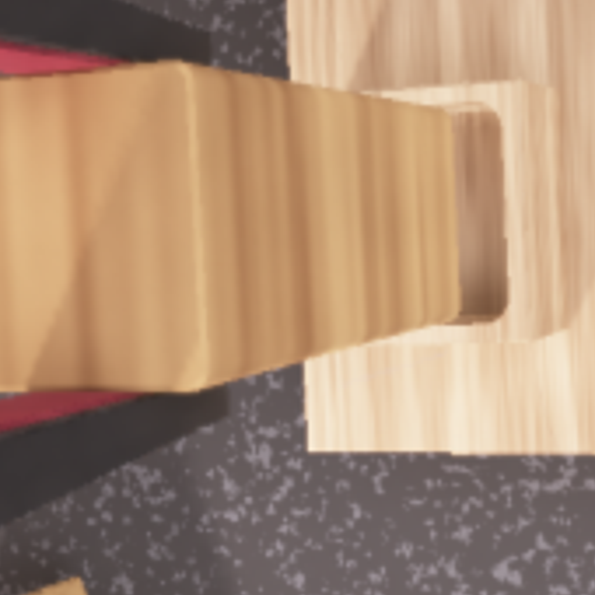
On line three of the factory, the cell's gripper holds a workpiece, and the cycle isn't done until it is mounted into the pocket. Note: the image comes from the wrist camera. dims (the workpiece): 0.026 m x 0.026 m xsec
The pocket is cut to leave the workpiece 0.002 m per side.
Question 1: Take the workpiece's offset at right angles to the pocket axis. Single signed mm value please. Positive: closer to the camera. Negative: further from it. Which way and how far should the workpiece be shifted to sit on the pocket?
-1.4
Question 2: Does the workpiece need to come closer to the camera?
No.
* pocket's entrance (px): (401, 216)
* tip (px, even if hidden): (358, 218)
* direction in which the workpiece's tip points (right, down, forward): [0.30, -0.04, 0.95]
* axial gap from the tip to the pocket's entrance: 17.3 mm
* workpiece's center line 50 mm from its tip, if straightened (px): (126, 228)
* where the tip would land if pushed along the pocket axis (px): (410, 216)
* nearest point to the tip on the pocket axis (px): (348, 219)
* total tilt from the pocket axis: 0 deg
